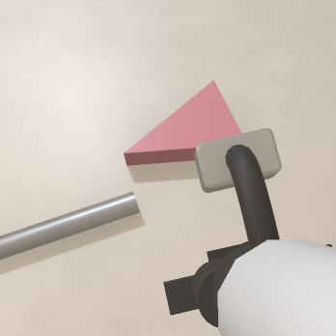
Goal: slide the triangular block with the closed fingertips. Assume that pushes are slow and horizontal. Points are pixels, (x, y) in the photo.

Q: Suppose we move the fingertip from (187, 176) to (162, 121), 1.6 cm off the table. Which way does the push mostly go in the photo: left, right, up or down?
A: up

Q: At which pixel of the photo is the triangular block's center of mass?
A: (195, 131)

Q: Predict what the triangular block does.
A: It slides, and turns clockwise by about 45° (seen from above).
